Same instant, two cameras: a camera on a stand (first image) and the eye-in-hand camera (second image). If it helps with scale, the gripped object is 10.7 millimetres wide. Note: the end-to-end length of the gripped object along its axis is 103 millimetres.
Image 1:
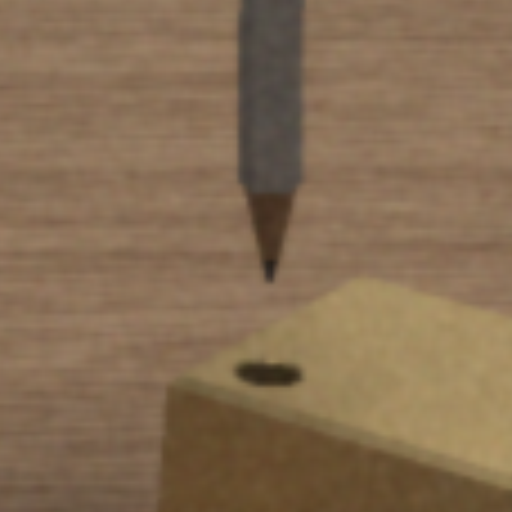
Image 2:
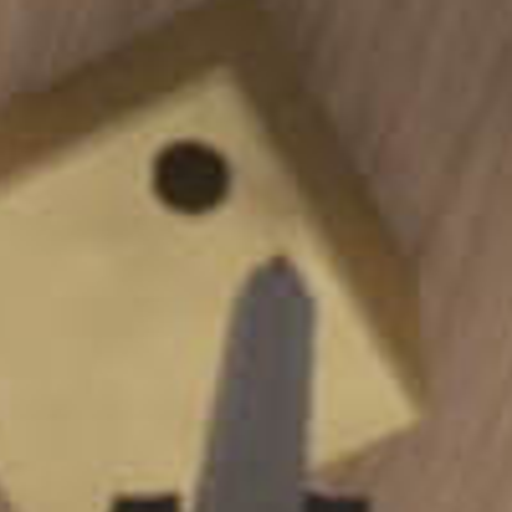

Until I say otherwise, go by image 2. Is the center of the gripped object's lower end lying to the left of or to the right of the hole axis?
right
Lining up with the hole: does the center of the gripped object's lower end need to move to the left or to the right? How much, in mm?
left, 14 mm
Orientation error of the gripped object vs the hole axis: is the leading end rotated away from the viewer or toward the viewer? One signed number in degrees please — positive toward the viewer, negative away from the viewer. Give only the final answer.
-4
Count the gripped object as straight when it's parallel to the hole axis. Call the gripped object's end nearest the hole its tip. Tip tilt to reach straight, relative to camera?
4° toward the camera.
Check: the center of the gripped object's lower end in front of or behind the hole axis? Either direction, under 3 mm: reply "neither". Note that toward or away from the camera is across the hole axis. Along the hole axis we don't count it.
behind
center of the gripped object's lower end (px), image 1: [269, 282]
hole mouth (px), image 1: [268, 372]
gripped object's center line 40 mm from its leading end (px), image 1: [271, 58]
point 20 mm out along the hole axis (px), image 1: [277, 259]
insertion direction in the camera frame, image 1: [-0.09, 0.96, 0.28]
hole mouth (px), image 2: [191, 179]
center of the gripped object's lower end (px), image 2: [280, 254]
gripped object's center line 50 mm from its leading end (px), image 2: [261, 408]
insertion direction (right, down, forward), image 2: [-0.01, -0.40, 0.92]
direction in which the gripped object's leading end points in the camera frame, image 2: [-0.02, -0.33, 0.94]
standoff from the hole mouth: 10 mm
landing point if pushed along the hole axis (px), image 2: [284, 225]
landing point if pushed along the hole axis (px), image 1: [265, 338]
